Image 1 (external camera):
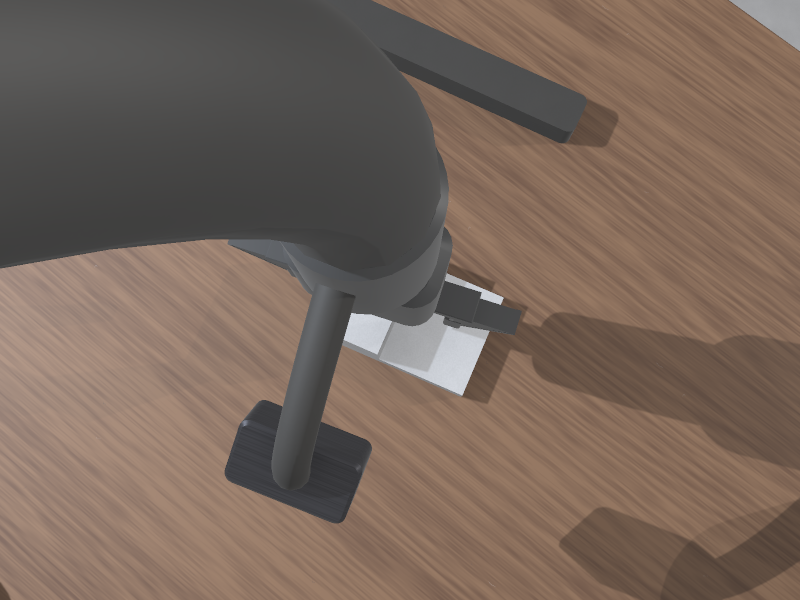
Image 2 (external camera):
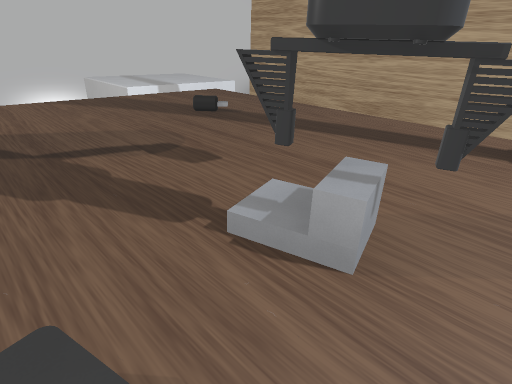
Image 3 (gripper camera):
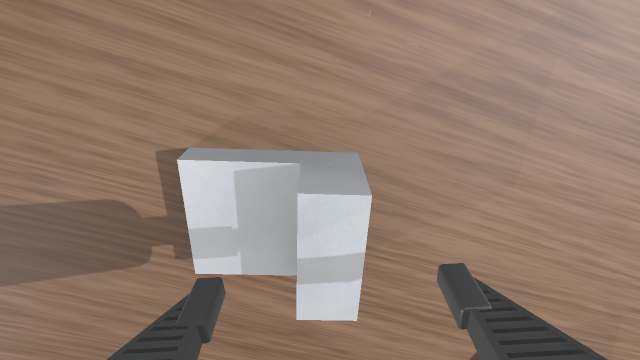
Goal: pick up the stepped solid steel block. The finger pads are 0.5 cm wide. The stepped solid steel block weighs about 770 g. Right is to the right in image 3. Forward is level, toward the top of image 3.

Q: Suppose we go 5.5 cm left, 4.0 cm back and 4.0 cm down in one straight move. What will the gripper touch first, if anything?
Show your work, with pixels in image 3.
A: Path of the gripper's tip: (330, 279) to (214, 286)
Height above the table: 5.1 cm to 1.1 cm
After 3.4 cm, a finger hits the stepped solid steel block at (360, 283).
Answer: The stepped solid steel block
